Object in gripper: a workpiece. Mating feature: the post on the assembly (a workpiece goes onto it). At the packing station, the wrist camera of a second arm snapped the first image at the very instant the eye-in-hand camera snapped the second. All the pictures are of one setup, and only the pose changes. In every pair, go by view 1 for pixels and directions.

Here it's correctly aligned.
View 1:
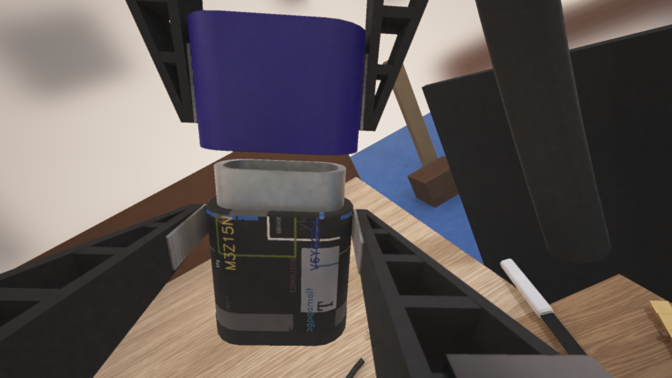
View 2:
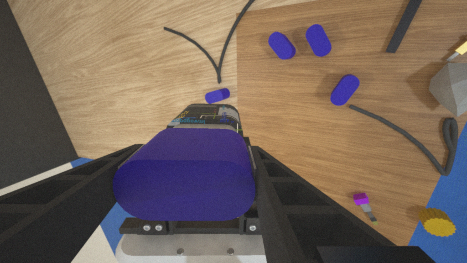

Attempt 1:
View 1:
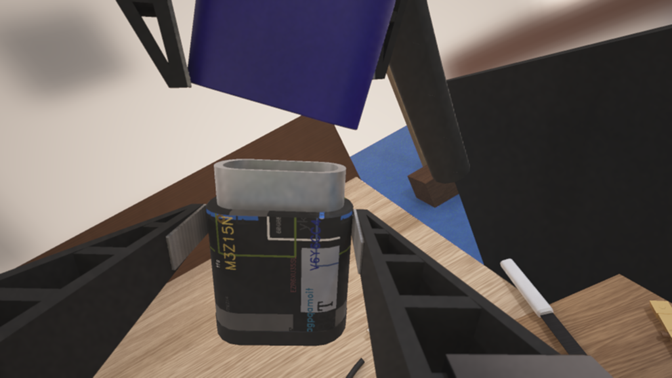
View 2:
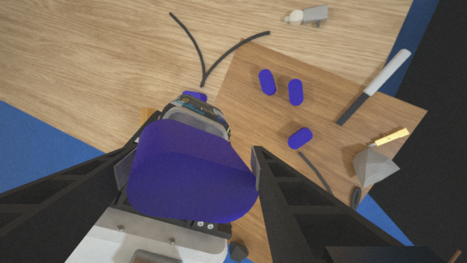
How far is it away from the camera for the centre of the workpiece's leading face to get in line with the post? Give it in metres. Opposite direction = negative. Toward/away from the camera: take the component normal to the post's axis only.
0.0042
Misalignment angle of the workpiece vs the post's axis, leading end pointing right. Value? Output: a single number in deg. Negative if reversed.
-13
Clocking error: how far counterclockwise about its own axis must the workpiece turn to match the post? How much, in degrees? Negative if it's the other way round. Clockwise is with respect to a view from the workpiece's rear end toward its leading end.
0
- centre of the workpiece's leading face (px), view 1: [277, 107]
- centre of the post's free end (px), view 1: [282, 165]
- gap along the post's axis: 0.0170 m

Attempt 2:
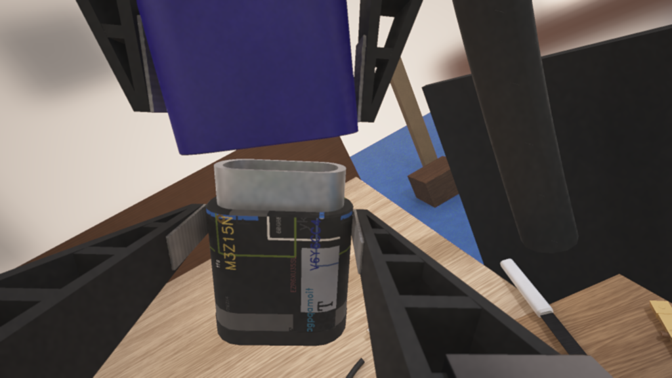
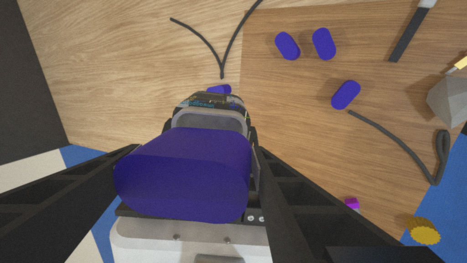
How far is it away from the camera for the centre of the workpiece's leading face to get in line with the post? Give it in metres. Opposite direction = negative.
0.0085
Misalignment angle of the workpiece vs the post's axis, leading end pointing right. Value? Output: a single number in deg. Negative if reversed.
9
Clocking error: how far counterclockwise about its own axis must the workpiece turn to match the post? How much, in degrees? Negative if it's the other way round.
-5
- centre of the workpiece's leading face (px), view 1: [273, 141]
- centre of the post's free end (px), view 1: [282, 165]
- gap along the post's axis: 0.0080 m

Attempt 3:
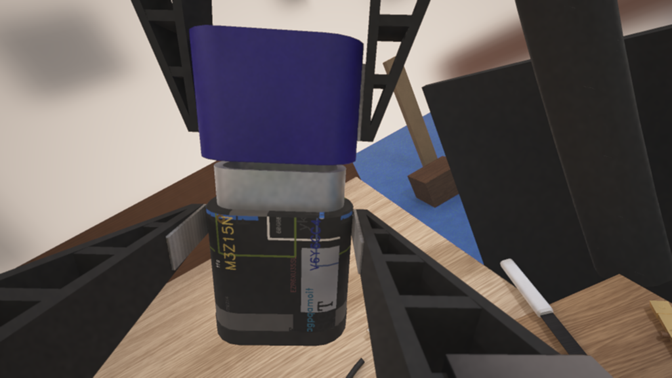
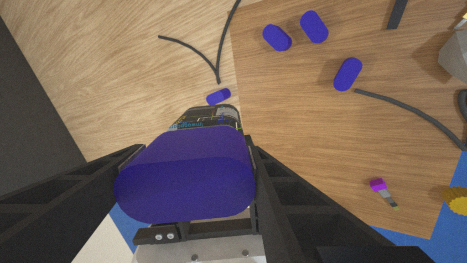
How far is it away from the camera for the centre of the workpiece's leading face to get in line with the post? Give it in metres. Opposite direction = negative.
-0.0007
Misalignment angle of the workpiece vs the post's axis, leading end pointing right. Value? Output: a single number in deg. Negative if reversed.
0
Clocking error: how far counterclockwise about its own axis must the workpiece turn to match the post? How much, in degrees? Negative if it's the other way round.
0
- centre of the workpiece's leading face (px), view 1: [281, 156]
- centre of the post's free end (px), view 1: [282, 165]
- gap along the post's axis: 0.0026 m

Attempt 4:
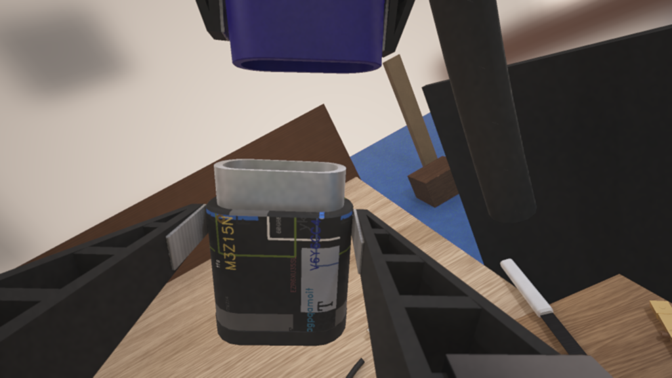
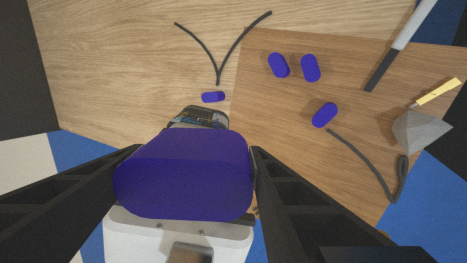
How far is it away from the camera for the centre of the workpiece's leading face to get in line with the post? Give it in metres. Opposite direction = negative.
-0.0089
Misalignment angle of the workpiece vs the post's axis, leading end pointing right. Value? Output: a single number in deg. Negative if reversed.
3
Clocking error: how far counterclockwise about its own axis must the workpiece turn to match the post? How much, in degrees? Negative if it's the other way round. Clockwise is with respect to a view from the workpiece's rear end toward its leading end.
-11
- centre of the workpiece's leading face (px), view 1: [309, 67]
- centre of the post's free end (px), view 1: [282, 165]
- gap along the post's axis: 0.0298 m
